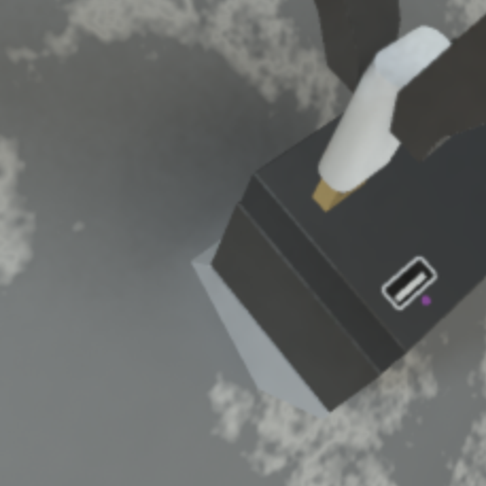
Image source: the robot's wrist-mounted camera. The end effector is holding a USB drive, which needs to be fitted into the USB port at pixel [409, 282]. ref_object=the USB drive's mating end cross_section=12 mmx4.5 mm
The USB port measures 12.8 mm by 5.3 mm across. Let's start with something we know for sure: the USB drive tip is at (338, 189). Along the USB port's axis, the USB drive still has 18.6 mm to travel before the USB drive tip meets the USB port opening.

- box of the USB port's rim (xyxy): [383, 258, 435, 308]
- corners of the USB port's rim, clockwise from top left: (383, 289), (419, 258), (435, 275), (399, 308)
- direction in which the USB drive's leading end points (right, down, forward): [-0.24, 0.53, 0.81]
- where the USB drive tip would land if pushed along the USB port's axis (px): (315, 224)
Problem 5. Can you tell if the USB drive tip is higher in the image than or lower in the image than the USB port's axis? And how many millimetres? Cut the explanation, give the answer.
higher, 11.9 mm
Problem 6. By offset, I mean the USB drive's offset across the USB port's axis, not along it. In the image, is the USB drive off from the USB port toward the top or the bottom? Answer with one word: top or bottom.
top
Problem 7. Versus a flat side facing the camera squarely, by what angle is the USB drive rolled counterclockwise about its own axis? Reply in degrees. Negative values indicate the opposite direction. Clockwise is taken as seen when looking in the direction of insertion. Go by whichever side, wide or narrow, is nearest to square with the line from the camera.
-21
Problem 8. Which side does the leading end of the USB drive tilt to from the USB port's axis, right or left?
right
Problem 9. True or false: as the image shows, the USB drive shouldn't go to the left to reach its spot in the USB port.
True
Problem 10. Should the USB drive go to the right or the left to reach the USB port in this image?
The right
